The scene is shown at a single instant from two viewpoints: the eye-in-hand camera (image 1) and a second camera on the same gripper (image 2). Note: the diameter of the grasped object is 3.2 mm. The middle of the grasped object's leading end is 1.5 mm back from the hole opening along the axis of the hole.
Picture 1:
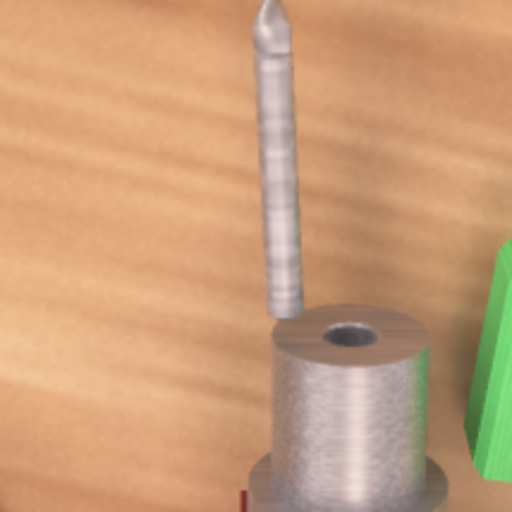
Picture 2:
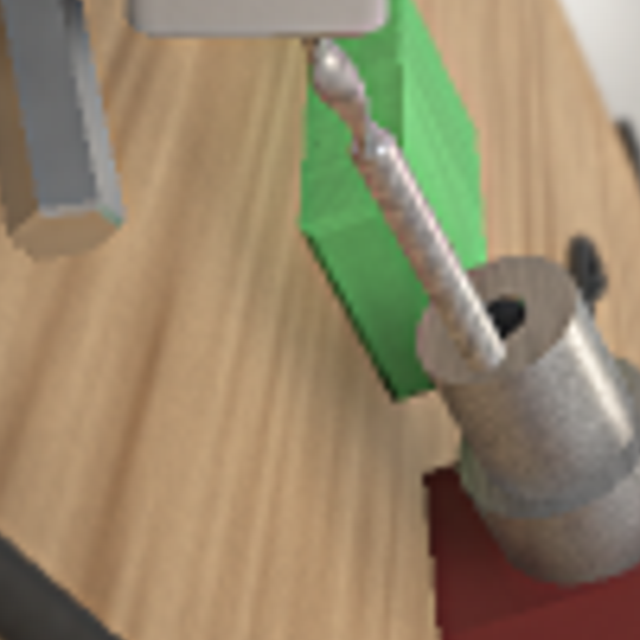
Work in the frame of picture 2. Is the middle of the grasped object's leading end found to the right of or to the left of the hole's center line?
Left

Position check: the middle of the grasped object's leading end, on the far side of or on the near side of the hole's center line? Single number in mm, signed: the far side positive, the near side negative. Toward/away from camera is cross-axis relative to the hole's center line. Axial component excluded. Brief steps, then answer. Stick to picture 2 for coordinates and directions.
Picture 2: leading end at (486, 357), hole at (495, 318)
Picture 1: leading end at (285, 314), hole at (350, 334)
Let g be the gap along the axis, d the offset away from picture 2's camera, and s the offset to the right in picture 2
s ≈ -2.0 mm
In picture 2 it looks -2.2 mm out along the axis: 0.76 g + 0.65 d + 0.01 s = -2.2
In picture 1 it looks -5.5 mm across the axis (right is positive): 0.96 d + 0.3 s = -5.5
Solving: g = 1.5 mm, d = -5.1 mm
=> -5.1

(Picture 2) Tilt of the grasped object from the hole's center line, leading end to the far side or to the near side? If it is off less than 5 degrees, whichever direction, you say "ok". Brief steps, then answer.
If it were straight, the grasped object would be seen about 49° from end-on
It's seen about 46° from end-on
Its rear end leans 49 - 46 = 3° to the near side, so its leading end points to the far side
=> ok
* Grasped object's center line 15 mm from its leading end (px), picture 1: (277, 145)
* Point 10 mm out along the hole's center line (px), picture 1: (352, 222)
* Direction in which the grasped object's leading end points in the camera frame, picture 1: [0.05, 0.94, 0.33]
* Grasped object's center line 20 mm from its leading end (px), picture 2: (385, 171)
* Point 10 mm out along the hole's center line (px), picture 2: (446, 226)
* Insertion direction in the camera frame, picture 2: [0.43, 0.65, 0.63]
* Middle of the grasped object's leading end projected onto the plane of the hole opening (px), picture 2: (493, 370)
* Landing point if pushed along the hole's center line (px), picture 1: (285, 331)

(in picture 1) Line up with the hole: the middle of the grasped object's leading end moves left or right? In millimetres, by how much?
5.5 mm right
